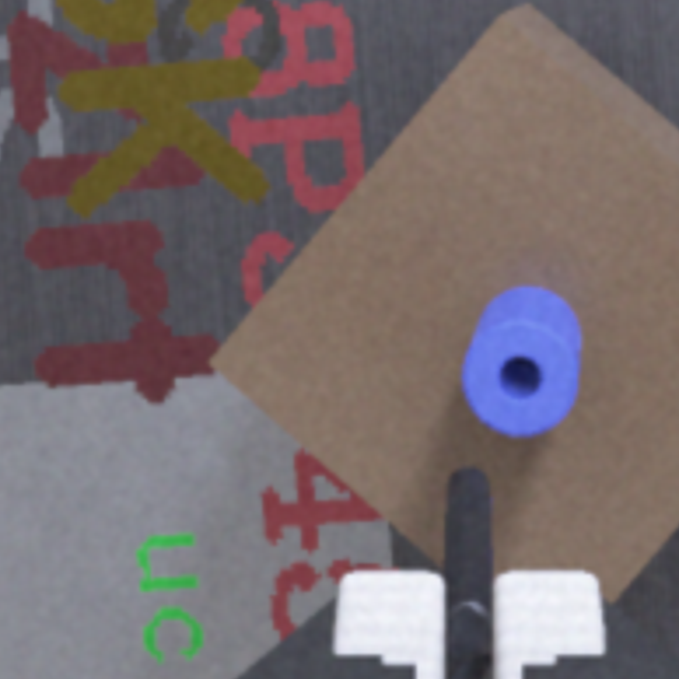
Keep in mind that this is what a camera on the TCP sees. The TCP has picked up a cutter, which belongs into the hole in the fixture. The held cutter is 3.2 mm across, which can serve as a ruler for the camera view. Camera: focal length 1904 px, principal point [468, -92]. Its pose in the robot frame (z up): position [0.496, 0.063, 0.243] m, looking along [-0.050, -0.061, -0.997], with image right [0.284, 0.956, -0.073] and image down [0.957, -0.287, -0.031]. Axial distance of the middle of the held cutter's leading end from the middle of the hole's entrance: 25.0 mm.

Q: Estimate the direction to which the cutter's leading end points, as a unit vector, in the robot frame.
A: [-0.07, -0.05, -1.00]
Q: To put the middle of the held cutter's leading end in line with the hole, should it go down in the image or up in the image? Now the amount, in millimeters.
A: Up, 2.4 mm
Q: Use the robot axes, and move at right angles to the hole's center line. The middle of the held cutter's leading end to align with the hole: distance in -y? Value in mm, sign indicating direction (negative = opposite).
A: -3.1
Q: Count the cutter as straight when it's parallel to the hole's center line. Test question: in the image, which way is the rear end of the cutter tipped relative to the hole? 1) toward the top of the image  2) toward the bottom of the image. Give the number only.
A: 2
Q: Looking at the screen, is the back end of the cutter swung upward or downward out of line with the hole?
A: downward
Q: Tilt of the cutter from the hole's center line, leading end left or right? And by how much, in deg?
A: Left, 4°
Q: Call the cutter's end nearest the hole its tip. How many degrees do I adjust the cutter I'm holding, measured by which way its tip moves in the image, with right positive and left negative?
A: 4°
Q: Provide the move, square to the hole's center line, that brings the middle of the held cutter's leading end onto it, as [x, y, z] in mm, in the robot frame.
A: [-1.6, 3.1, 0.0]
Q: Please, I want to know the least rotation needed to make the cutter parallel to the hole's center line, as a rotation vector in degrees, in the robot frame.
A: [3, -4, 0]
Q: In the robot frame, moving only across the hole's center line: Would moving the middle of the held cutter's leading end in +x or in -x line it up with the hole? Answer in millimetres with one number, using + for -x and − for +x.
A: 1.6
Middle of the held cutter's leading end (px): [468, 487]
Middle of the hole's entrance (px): [519, 379]
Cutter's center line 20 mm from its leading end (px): [468, 593]
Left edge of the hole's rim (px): [498, 378]
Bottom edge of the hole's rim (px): [520, 400]
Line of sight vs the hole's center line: 12°
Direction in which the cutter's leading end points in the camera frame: [0.00, -0.02, 1.00]
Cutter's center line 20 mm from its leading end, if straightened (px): [444, 575]
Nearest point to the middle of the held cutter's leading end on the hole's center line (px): [504, 453]
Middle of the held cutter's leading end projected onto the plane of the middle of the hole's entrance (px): [489, 407]
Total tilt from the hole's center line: 5°
